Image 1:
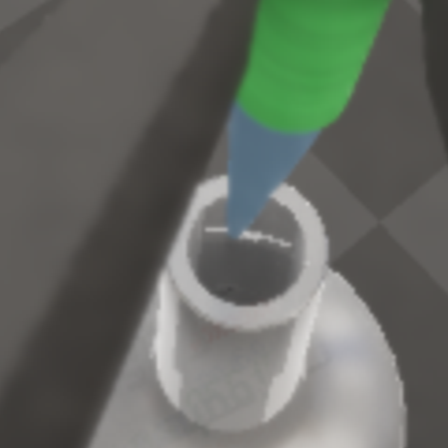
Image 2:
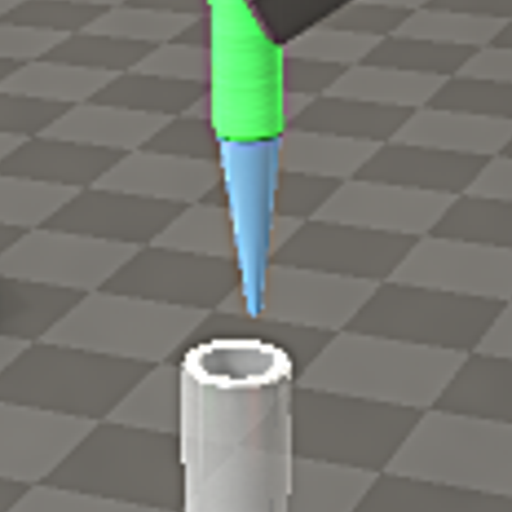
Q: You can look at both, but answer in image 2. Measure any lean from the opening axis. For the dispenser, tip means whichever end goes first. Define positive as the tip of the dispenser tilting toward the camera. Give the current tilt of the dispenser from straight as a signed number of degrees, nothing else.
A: 5

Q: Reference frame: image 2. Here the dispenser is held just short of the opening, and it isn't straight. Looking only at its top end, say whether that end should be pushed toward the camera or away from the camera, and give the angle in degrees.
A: Toward the camera, 5°

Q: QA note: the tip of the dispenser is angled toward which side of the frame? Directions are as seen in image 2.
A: Right

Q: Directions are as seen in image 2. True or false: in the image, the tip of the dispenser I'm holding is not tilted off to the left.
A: True

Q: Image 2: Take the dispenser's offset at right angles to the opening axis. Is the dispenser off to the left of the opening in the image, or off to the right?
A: It's off to the right.

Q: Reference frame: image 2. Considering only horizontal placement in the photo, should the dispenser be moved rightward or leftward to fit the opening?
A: It should be moved leftward.
